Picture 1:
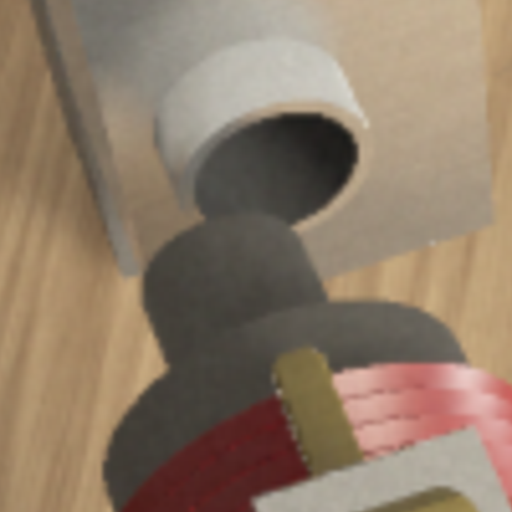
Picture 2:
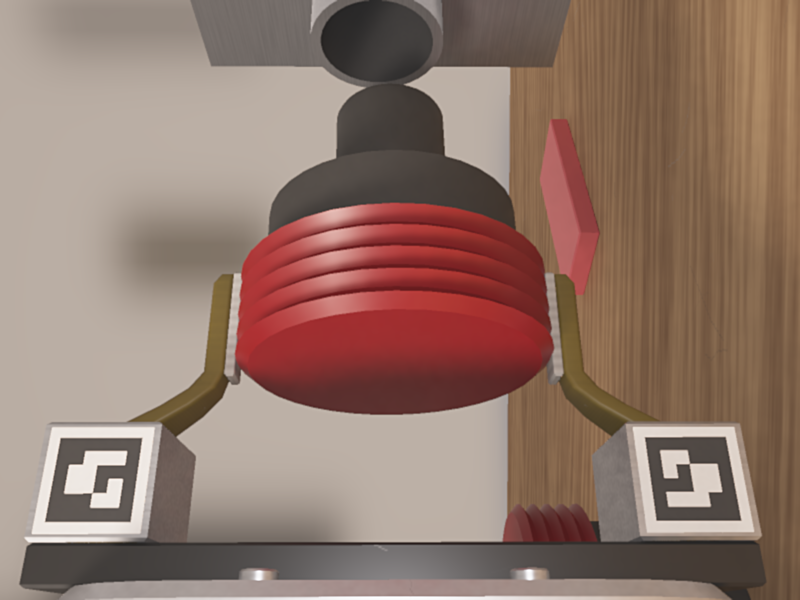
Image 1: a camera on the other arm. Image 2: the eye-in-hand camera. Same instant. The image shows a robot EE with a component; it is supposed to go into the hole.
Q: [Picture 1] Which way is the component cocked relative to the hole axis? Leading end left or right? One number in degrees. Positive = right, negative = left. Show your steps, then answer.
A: Leading end at [220, 268]
30 mm back along its center line: [302, 462]
If it were straight, that would be at [297, 461]
The difference has a component of 4.9 px right
At about 8.69 px/mm, that's 4.9 / 8.69 = 0.6 mm
Its tail end leans asin(0.6 / 30) = 1° that way, so its leading end points left
Answer: -1

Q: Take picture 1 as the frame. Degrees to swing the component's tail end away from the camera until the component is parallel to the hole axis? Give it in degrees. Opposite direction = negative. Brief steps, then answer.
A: If it were straight, the component would be seen about 52° from end-on
It's seen about 54° from end-on
Its tail end leans 54 - 52 = 2° away from the camera, so its leading end points towards the camera
Answer: -2

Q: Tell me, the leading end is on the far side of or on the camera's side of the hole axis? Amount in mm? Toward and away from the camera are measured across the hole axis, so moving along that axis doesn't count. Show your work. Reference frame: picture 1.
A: Picture 1: leading end at [220, 268], hole at [276, 174]
Picture 2: leading end at [389, 118], hole at [376, 43]
Let g be the gap along the axis, d the offset away from picture 1's camera, and s the offset to the right in picture 1
s ≈ -10.8 mm
In picture 1 it looks 7.8 mm out along the axis: 0.77 g + 0.63 d + 0.01 s = 7.8
In picture 2 it looks 2.8 mm across the axis (right is positive): 0.99 d - 0.15 s = 2.8
Solving: g = 9.3 mm, d = 1.2 mm
Answer: Far side, 1.2 mm
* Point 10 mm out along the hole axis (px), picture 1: [301, 233]
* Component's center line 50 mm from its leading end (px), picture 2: [394, 353]
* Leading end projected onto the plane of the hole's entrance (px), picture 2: [390, 81]
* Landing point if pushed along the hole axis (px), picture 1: [198, 212]

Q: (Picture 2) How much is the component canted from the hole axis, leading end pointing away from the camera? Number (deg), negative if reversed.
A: +1

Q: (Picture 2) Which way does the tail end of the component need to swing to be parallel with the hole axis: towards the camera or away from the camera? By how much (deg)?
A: Away, 1 deg
